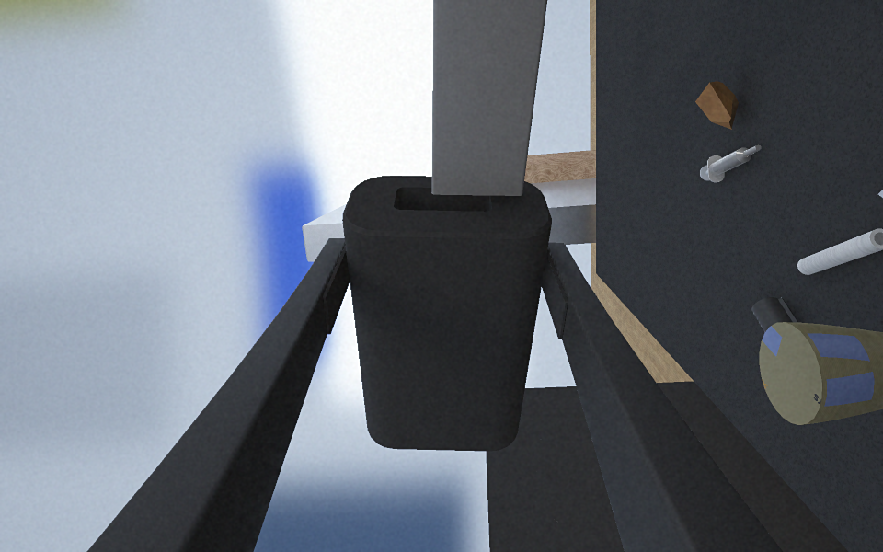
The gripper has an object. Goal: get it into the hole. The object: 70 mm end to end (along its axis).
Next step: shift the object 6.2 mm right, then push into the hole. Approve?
Not yet. That move goes the wrong way. Move the object 6.2 mm left. Then push it straight in.
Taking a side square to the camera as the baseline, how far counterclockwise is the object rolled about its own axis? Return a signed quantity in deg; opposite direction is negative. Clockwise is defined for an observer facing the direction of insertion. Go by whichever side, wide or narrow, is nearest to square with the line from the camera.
5
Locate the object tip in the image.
(475, 185)
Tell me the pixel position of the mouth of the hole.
(443, 198)
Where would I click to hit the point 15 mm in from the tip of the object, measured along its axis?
(481, 106)
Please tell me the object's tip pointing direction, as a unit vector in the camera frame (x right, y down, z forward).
[-0.02, 0.81, 0.59]
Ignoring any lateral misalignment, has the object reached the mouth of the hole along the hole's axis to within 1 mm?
No
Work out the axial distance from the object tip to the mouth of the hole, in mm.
2.7
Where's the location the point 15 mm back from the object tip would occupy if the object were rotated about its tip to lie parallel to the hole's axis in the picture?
(480, 106)
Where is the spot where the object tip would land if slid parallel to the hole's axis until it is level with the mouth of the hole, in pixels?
(475, 198)
